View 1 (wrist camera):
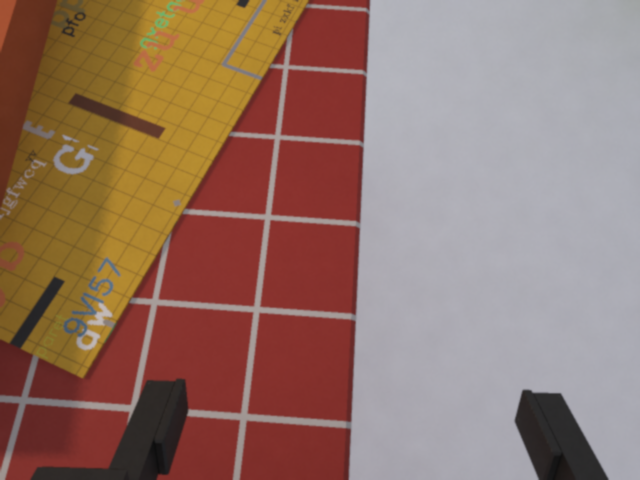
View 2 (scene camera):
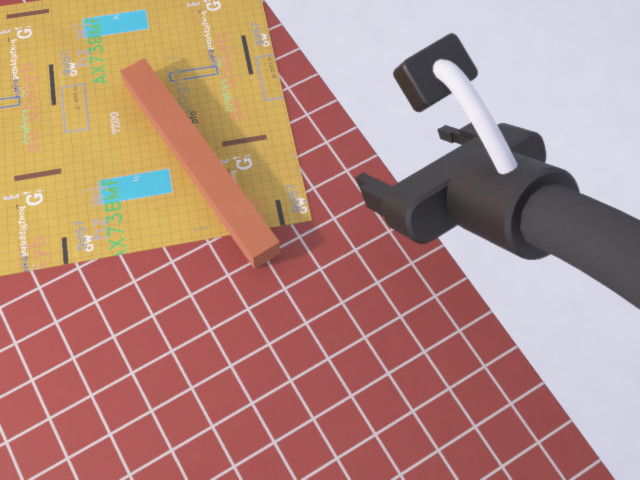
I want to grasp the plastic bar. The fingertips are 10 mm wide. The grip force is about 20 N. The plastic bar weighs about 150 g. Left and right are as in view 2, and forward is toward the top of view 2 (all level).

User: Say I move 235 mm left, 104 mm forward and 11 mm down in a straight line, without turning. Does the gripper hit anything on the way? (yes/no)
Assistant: no
